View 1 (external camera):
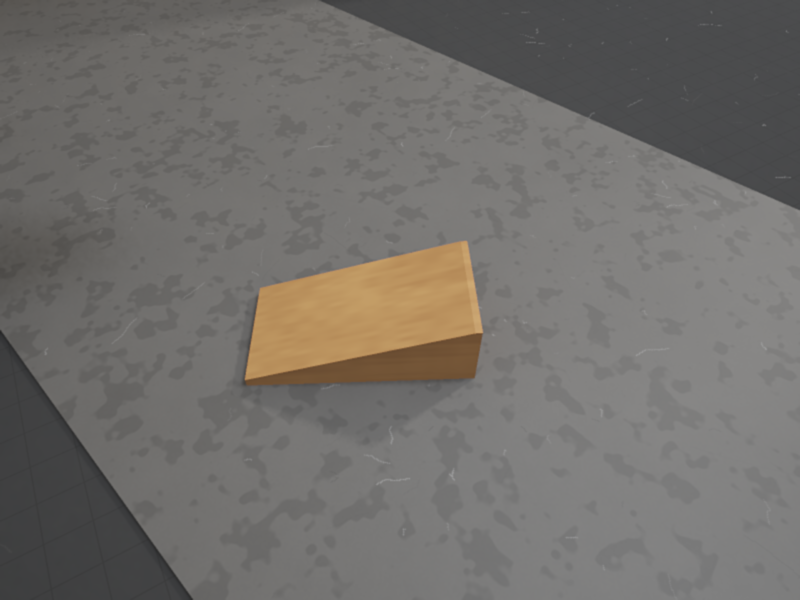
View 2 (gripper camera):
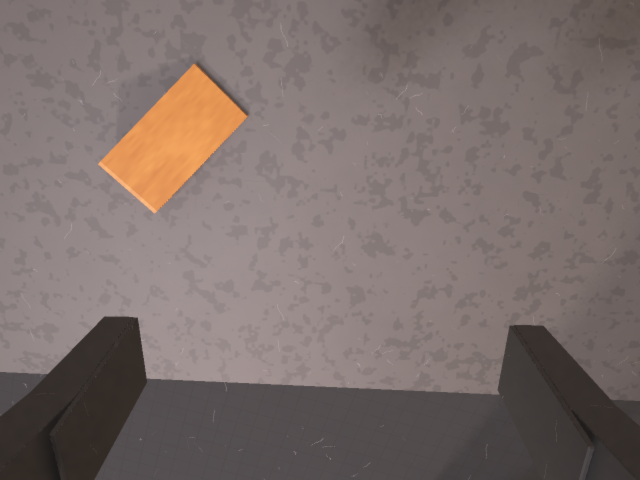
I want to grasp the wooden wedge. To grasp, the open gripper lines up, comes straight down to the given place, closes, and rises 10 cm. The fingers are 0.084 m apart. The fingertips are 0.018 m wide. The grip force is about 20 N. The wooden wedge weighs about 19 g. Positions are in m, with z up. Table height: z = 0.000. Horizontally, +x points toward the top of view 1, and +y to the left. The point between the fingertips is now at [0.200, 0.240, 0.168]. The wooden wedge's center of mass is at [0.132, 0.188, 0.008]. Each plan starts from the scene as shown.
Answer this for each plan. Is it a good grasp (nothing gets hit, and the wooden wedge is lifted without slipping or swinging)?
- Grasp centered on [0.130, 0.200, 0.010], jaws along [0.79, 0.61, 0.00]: No
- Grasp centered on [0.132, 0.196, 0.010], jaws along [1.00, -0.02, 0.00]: Yes
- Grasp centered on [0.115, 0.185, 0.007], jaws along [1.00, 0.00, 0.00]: Yes
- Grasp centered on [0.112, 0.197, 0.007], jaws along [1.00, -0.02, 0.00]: Yes
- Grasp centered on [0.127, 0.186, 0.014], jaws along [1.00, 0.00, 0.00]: Yes
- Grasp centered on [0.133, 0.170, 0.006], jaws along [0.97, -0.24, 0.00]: Yes
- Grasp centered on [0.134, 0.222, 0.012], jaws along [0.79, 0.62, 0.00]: No
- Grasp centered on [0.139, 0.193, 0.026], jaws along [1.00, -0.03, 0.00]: No
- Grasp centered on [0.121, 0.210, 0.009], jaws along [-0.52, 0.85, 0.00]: No
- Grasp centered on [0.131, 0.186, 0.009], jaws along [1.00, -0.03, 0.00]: Yes
